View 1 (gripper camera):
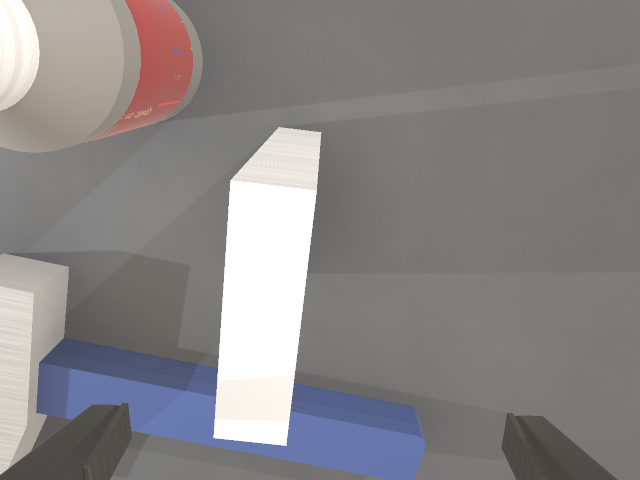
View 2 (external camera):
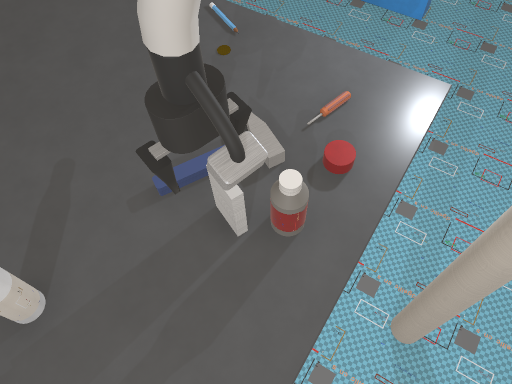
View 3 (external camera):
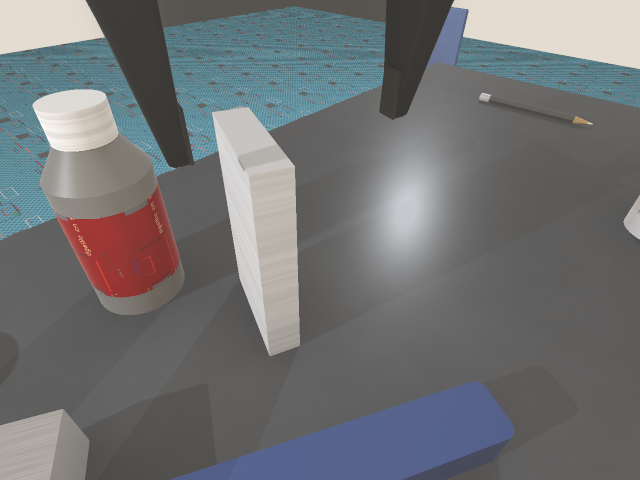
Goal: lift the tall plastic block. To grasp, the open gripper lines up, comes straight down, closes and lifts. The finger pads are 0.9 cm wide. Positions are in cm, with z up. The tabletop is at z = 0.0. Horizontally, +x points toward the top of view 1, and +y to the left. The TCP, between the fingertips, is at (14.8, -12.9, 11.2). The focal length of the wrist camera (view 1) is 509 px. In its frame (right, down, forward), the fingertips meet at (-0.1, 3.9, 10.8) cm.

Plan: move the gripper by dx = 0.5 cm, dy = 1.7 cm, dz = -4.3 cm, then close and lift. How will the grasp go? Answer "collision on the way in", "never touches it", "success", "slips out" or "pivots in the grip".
success

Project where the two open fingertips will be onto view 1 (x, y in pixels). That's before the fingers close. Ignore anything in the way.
(124, 309) and (396, 316)
